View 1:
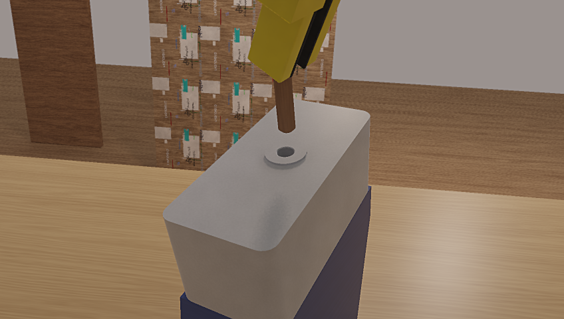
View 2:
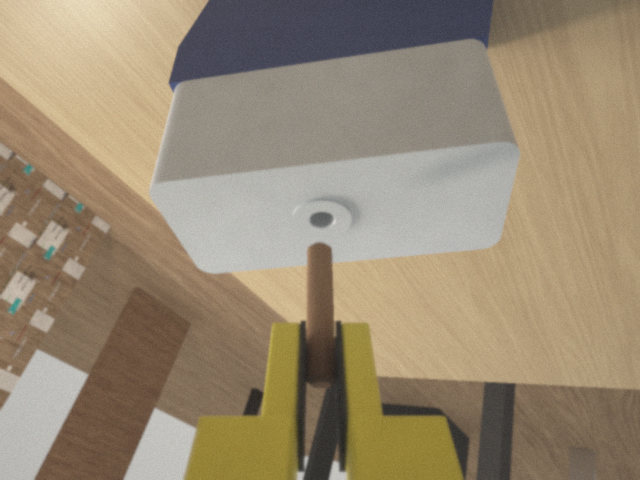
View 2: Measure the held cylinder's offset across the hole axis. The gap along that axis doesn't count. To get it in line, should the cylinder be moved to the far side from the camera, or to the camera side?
To the far side from the camera, 1.2 mm.
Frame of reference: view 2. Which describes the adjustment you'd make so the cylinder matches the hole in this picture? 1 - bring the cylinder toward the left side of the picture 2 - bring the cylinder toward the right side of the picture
2
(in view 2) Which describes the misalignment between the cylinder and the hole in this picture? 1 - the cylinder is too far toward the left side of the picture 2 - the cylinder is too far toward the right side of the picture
1
